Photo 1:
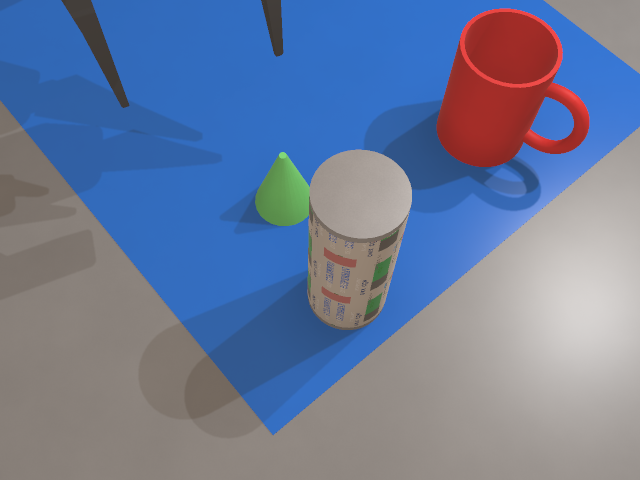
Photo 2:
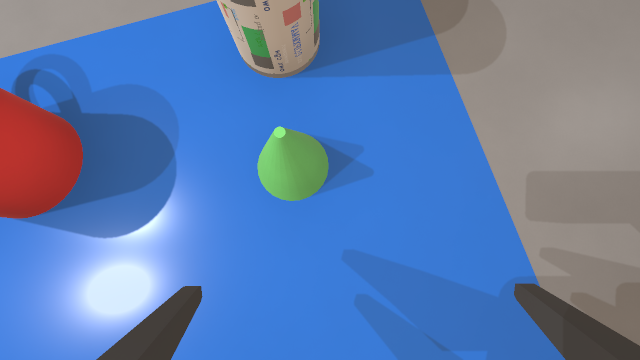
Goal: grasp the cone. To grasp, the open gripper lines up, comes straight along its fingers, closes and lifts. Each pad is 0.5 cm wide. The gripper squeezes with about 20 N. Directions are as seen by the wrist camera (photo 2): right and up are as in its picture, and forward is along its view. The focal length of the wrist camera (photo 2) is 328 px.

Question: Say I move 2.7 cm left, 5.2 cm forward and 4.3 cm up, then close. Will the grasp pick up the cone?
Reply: No.

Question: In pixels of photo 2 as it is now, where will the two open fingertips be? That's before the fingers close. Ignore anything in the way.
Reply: (184, 166) and (393, 163)
